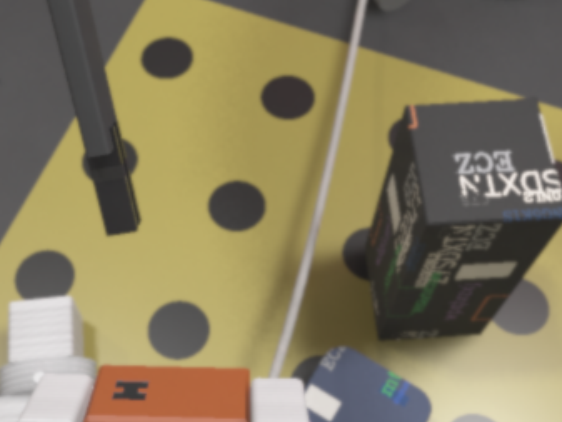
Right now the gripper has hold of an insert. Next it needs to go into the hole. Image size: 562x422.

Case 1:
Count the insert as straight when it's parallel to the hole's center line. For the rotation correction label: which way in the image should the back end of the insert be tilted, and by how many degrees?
Right, 11°
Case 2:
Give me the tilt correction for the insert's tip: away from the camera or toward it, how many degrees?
Away from the camera, 5°
